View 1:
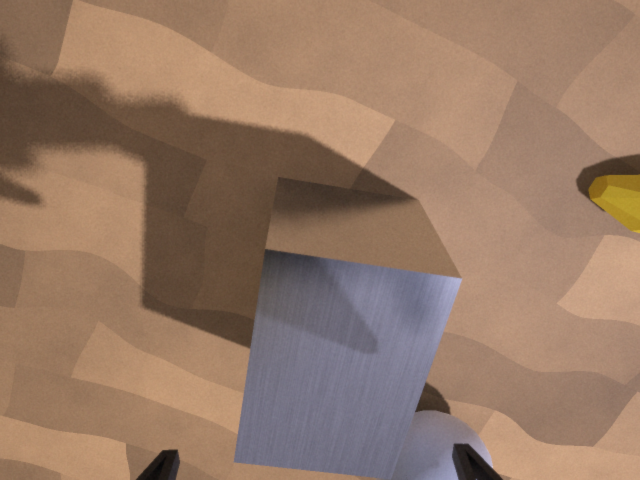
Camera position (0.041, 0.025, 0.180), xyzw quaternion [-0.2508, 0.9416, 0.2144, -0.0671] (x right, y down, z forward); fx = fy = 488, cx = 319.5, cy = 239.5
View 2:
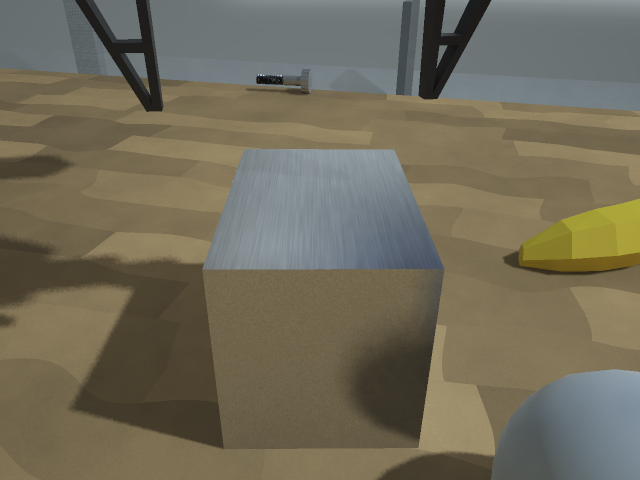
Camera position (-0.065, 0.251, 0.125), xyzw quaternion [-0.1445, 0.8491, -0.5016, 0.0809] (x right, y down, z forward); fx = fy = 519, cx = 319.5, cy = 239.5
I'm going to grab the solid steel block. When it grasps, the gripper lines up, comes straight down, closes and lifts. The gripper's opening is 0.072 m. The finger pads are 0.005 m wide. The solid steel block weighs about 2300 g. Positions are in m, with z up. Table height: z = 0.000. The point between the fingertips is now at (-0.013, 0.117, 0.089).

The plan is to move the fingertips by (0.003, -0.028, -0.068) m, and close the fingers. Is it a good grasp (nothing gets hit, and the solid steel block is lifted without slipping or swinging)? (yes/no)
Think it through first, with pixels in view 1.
Open fingertips: (246, 250) and (442, 247)
Their height above the table: 0.021 m
Way in: clear.
The fingers overlap it by 0.040 m from their tips.
Width at the pads: 0.058 m
Once gripped, the pads press on it about 10° from head-on.
Weight: about 2300 g
Center of mass: (332, 322), 0.026 m horizontally from the middle of where it's gripped
That's more twist than the pads can resist.
Answer: no
